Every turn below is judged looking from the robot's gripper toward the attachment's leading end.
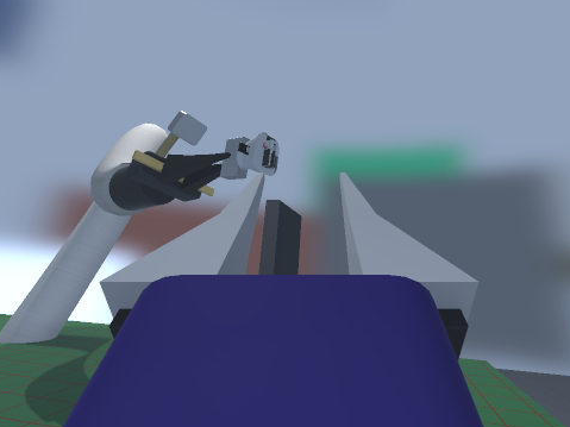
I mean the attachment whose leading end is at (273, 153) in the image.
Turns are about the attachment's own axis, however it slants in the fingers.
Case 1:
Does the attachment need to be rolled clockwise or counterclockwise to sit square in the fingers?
Counterclockwise
